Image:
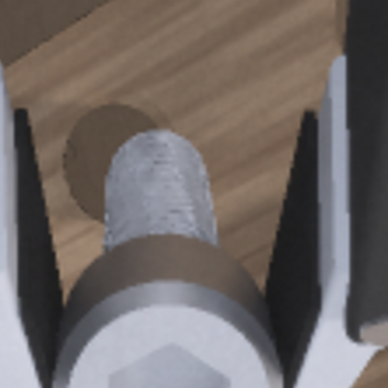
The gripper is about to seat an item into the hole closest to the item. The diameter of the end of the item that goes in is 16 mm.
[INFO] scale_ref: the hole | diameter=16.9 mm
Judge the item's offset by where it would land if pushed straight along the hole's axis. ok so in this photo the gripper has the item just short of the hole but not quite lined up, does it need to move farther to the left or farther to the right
farther to the left
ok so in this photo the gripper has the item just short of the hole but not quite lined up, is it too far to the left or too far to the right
too far to the right
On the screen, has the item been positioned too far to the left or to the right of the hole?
It has been positioned too far to the right.
